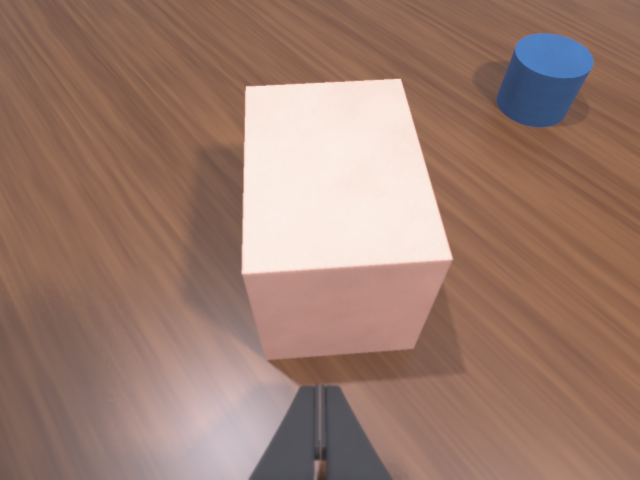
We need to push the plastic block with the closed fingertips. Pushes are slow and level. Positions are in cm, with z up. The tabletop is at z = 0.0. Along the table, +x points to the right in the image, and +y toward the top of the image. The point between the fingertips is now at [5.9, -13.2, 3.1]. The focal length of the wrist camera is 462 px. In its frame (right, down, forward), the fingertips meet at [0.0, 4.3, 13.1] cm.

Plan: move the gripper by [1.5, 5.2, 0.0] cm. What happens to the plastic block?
It slides, and turns counterclockwise by about 10° (seen from above).
